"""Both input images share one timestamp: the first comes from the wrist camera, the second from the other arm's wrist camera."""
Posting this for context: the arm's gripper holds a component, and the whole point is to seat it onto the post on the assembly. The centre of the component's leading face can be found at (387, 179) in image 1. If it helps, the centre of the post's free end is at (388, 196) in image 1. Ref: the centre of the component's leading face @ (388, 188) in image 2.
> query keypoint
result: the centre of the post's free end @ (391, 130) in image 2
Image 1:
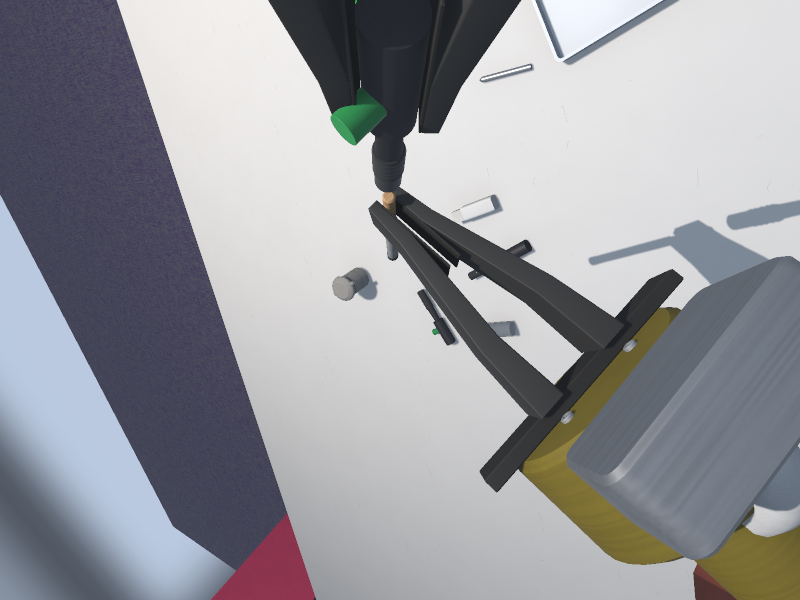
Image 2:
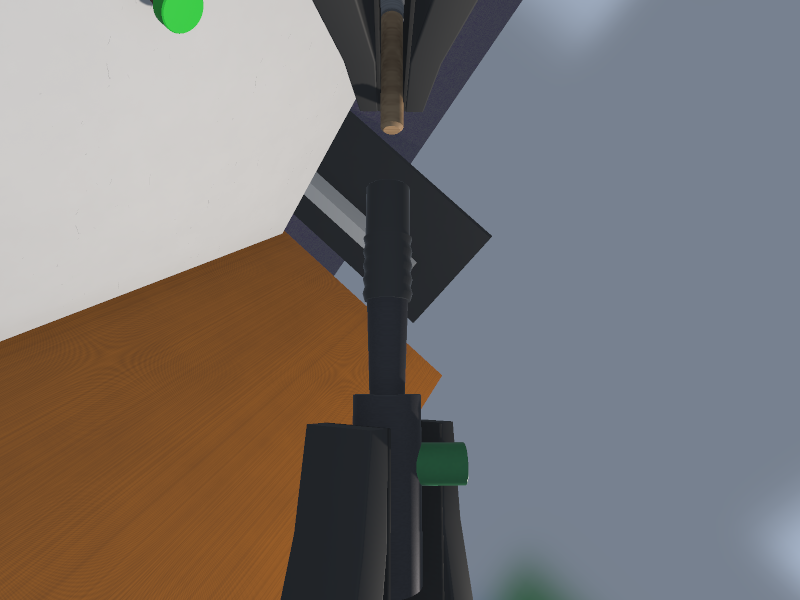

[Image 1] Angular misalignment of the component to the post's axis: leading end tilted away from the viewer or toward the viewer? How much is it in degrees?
Away, 2°

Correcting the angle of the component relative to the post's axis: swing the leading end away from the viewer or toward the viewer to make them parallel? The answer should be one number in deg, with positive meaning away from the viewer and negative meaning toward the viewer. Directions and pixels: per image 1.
-2

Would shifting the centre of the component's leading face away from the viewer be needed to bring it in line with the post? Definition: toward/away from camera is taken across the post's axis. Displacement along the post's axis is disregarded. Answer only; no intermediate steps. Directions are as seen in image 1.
No

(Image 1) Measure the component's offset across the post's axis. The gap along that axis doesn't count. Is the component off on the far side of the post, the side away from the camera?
Yes

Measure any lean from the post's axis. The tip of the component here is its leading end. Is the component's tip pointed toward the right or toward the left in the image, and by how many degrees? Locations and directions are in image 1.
Toward the left, 2°

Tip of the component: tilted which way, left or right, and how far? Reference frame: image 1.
2° to the left

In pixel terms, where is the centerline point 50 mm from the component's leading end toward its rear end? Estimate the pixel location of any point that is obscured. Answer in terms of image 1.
(390, 103)

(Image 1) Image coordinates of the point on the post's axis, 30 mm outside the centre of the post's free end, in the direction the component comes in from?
(386, 162)

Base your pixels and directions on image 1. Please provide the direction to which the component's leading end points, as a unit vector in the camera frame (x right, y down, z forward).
[-0.04, 0.10, 0.99]

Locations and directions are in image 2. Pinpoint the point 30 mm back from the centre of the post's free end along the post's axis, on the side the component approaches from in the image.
(391, 261)

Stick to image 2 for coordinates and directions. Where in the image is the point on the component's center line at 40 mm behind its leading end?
(387, 370)

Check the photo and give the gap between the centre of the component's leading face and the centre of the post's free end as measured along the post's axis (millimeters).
13.3 mm

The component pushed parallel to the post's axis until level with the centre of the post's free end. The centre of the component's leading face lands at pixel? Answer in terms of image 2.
(388, 131)

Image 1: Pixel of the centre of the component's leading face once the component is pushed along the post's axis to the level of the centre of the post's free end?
(388, 193)
